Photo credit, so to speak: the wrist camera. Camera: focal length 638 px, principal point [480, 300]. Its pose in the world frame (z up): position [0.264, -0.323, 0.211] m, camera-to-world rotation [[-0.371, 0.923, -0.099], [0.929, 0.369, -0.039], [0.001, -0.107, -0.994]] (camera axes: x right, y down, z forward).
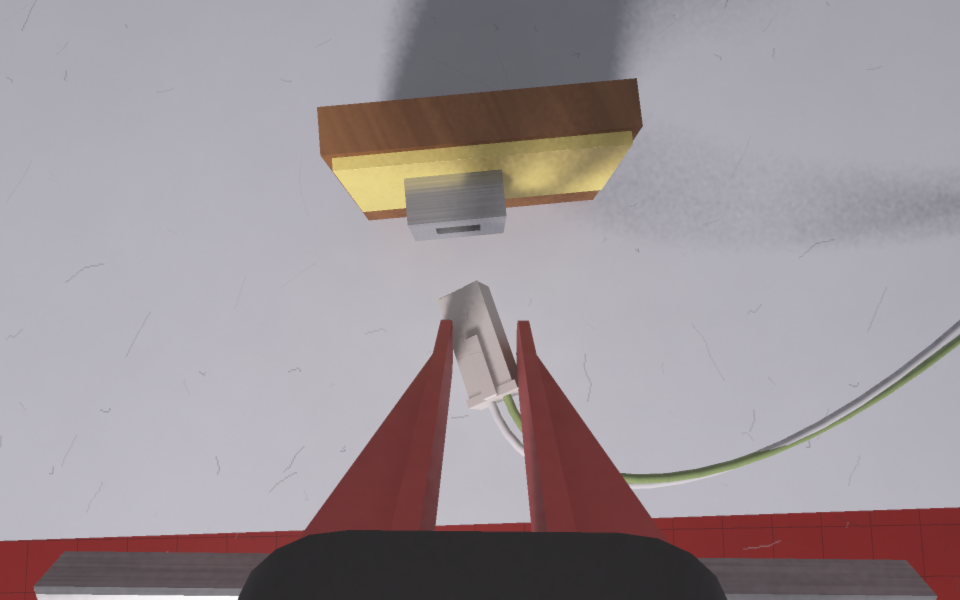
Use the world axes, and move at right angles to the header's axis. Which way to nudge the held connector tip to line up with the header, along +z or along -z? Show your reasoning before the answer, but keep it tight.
Move right ≈ 0.4 mm, along [-0.46, 0.89, -0.01]
Move to the far side ≈ 11.8 mm, along [0.01, -0.01, -1.00]
z: 0.4 × -0.01 + 11.8 × -1.0 = -11.8 mm
Answer: -z
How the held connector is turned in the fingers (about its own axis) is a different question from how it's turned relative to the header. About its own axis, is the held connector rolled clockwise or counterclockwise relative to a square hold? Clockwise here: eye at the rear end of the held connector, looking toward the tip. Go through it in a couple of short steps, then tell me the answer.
Across its tip, its midline runs from [443, 302] to [482, 282]
Square in the fingers, that would run from [440, 299] to [484, 285]
So it's rolled about 26° counterclockwise
Answer: Counterclockwise
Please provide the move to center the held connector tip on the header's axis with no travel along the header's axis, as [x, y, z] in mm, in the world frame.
[-0.1, 0.2, -11.9]
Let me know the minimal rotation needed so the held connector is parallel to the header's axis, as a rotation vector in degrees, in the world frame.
[-7, 13, -13]
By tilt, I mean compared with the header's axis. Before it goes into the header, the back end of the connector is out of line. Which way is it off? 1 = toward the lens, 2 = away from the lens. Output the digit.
1
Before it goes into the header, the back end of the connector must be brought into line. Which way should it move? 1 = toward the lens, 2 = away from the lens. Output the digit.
2
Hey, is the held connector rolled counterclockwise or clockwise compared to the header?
Counterclockwise
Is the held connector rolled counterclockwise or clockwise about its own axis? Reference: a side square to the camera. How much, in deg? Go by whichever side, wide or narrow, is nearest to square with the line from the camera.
Counterclockwise, 21 deg
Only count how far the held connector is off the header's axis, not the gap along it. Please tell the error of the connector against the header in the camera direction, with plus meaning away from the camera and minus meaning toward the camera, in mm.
-11.8 mm
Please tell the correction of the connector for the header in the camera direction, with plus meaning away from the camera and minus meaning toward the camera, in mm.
+11.8 mm
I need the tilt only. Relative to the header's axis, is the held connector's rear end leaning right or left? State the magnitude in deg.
Right, 12 deg
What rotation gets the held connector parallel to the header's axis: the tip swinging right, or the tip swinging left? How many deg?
Right, 12 deg
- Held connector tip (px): [462, 292]
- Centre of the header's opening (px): [458, 229]
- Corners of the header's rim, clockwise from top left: [435, 228], [480, 224], [480, 230], [437, 234]
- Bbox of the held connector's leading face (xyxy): [437, 279, 488, 304]
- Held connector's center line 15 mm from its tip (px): [481, 348]
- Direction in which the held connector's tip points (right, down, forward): [-0.31, -0.89, 0.34]
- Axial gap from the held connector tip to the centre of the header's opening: 18.5 mm
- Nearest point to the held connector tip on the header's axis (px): [464, 297]
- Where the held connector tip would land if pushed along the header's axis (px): [456, 219]
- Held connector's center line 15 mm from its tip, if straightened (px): [468, 353]
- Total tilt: 19 deg
